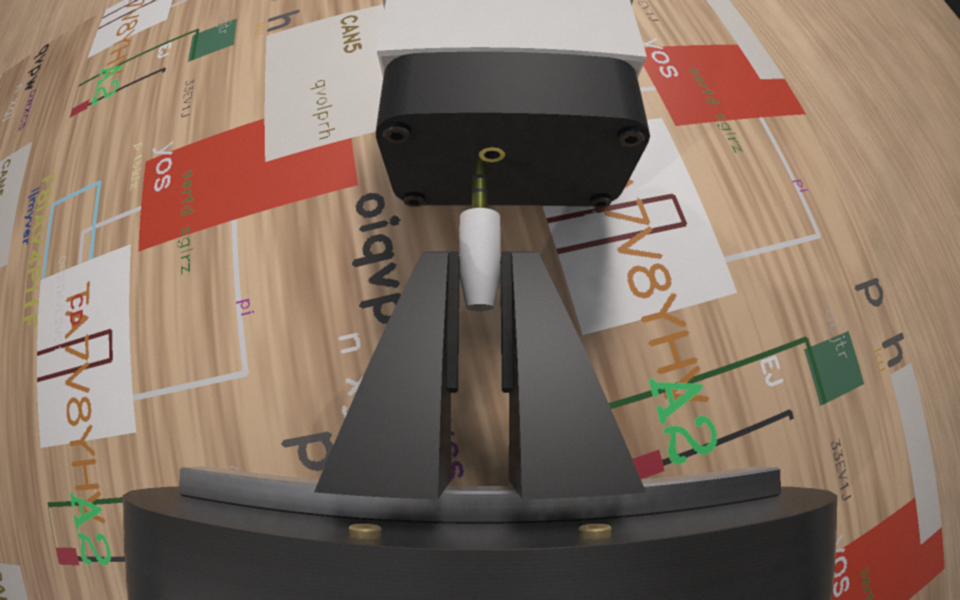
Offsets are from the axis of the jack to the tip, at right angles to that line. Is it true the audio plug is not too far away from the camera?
Yes
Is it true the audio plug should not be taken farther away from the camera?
No
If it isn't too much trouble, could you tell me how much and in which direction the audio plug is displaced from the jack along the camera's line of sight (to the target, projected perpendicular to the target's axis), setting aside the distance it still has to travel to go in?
4 mm toward the camera
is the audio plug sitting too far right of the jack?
no
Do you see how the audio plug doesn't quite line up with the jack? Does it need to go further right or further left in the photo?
It needs to go further right.
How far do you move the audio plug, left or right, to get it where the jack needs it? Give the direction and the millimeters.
3 mm right
